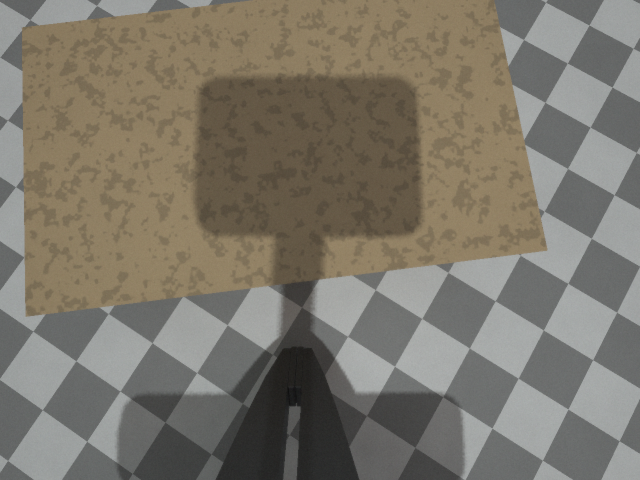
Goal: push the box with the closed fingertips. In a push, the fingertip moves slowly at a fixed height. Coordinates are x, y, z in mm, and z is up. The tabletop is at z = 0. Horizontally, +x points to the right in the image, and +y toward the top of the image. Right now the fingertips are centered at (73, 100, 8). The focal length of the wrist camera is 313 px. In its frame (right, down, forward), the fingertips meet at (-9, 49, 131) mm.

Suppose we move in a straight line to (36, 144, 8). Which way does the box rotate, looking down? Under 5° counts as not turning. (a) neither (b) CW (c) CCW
b

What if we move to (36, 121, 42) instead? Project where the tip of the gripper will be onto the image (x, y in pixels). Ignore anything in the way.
(175, 313)

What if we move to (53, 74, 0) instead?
(254, 411)
